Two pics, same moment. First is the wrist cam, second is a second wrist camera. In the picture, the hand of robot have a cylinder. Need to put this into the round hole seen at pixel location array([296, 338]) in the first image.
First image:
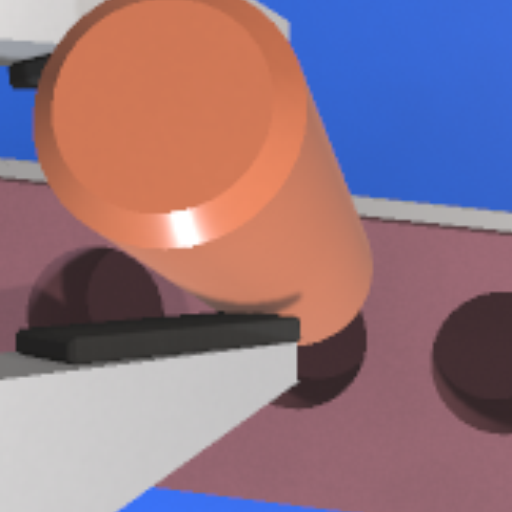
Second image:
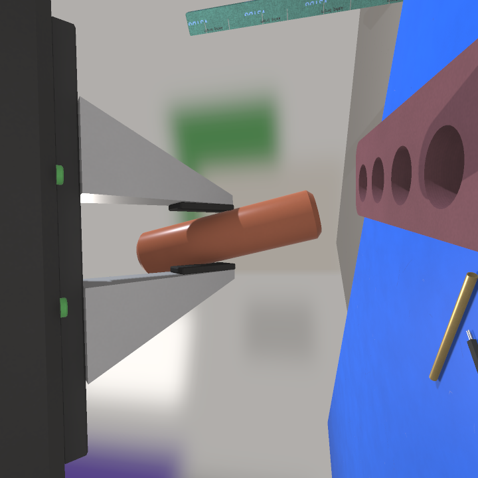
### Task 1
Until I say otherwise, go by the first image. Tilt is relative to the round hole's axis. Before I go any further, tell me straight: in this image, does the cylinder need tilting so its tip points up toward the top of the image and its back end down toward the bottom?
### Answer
Yes
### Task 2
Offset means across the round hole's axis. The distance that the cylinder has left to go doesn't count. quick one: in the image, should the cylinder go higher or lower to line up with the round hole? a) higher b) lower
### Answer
b
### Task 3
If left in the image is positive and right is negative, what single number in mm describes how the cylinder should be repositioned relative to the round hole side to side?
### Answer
+3.3 mm
